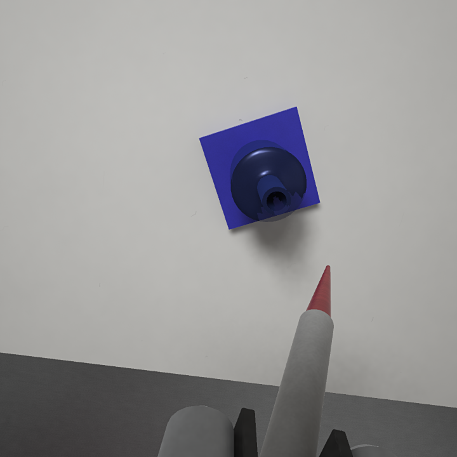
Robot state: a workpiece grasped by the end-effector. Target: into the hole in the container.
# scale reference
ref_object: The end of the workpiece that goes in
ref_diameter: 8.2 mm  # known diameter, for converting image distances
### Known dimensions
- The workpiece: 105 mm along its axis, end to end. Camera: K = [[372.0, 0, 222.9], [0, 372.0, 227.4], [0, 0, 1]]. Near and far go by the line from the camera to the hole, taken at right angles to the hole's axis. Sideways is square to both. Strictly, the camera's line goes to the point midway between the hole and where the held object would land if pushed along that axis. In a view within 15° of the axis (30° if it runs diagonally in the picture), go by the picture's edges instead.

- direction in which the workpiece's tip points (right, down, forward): [0.34, -0.33, 0.88]

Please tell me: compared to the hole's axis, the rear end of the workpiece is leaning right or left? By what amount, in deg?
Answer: left, 18°

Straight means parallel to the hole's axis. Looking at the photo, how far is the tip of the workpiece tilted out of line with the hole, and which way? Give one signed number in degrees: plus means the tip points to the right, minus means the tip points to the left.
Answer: 18°
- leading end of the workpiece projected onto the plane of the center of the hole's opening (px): (296, 216)
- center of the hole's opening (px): (276, 201)
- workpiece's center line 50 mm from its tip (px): (311, 347)

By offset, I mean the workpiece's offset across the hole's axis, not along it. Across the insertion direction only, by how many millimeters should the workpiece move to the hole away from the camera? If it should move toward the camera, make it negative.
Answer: -13.5 mm

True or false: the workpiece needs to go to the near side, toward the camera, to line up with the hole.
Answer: True
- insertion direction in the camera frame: [0.01, -0.30, 0.95]
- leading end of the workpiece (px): (328, 267)
